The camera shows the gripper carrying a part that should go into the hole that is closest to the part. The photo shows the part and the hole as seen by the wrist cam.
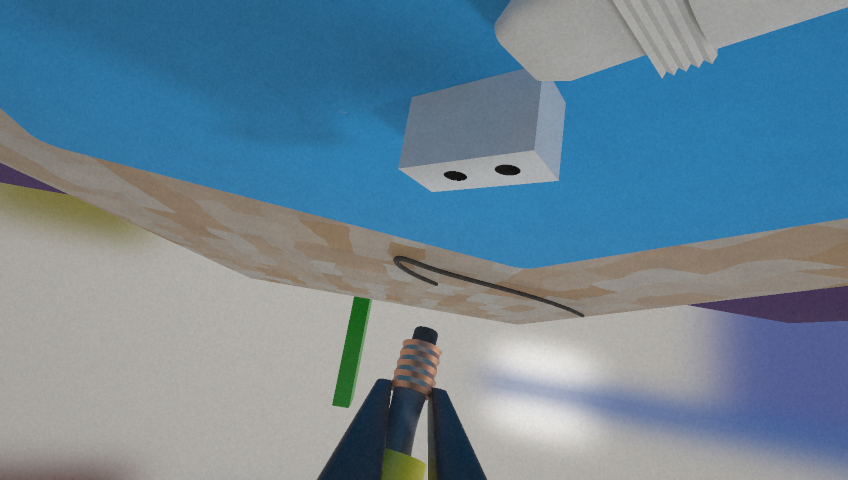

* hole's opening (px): (455, 176)
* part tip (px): (426, 331)
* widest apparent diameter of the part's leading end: 23 px
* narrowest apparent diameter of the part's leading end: 9 px
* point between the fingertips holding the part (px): (410, 392)
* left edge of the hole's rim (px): (443, 174)
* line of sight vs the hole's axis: 67 degrees
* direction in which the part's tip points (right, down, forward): [0.26, -0.80, 0.55]
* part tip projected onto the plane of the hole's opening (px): (450, 177)
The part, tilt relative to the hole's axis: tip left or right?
right
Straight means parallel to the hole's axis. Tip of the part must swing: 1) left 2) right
1
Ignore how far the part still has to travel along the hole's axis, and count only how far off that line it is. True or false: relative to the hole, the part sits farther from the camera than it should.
True
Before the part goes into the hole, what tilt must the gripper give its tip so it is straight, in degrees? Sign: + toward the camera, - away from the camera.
+20°
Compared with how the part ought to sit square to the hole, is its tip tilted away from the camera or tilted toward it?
Away from the camera
